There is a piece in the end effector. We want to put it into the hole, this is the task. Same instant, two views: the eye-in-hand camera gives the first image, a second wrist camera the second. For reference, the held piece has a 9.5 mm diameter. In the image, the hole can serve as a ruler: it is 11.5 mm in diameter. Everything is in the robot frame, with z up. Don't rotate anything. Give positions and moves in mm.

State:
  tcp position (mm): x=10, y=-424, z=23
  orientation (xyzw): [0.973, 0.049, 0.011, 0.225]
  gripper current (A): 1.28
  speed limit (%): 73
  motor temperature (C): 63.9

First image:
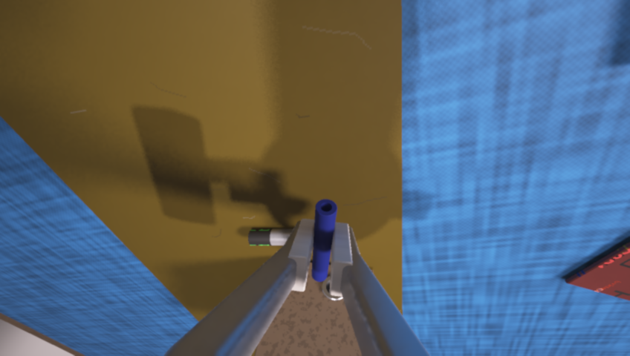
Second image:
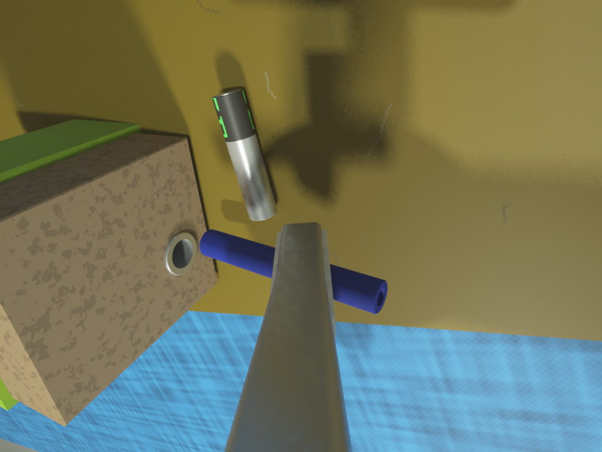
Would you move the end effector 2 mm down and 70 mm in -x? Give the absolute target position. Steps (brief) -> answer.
Now at x=10, y=-424, z=23
Move by x=-70, y=0, z=-2
x: 10 - 70 = -60
y: -424 + 0 = -424
z: 23 - 2 = 21
Answer: x=-60, y=-424, z=21

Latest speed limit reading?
73%
